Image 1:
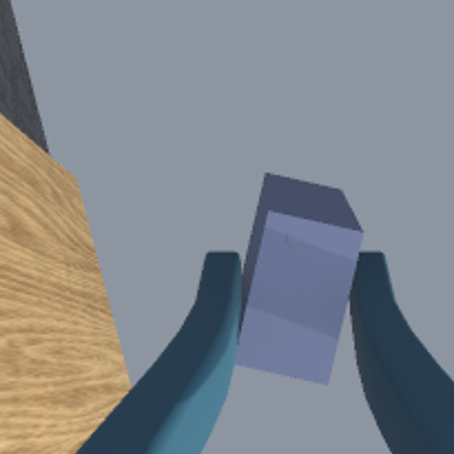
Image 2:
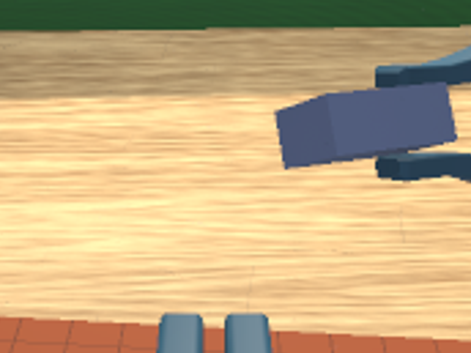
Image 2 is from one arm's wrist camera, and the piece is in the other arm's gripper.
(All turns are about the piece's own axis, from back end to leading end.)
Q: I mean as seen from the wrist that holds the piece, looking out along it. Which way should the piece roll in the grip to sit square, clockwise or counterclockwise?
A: Counterclockwise
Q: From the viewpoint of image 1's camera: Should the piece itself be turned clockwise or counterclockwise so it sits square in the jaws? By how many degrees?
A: Counterclockwise, 13 deg
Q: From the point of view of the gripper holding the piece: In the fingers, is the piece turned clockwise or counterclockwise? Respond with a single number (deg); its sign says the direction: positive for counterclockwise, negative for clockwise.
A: -13
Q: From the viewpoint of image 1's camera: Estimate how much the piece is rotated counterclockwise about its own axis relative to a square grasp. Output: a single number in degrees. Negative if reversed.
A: -13
